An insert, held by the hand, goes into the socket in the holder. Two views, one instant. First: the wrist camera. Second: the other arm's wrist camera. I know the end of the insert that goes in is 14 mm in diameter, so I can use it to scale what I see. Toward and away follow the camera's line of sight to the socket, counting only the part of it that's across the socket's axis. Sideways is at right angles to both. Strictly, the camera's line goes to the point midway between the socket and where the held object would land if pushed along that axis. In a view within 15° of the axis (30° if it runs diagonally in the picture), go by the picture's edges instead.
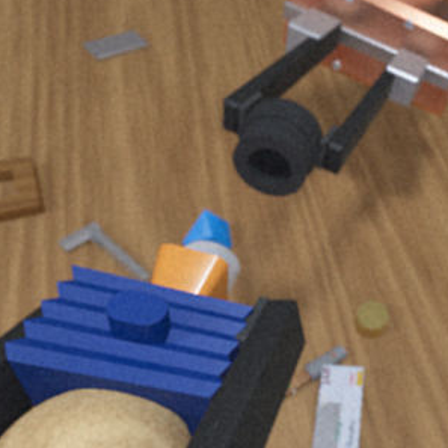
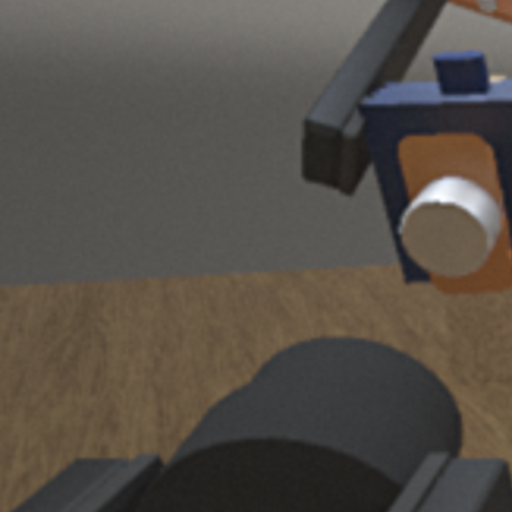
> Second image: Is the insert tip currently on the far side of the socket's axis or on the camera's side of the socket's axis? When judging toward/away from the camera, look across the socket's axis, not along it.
Camera's side
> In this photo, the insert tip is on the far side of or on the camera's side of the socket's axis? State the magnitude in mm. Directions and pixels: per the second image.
4.5 mm to the camera's side
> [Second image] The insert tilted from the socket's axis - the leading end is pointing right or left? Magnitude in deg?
2° left
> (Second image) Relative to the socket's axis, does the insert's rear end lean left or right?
Right
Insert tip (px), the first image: (212, 260)
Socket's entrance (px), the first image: (269, 167)
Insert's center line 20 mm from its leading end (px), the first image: (178, 322)
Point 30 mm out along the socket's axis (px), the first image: (243, 223)
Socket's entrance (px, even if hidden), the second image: (357, 425)
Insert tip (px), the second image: (445, 238)
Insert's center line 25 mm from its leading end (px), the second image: (476, 191)
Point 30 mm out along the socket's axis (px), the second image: (413, 318)
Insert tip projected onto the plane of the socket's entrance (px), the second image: (361, 393)
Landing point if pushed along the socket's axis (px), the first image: (266, 155)
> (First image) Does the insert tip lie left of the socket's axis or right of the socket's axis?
Left
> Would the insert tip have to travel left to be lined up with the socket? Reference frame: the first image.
No
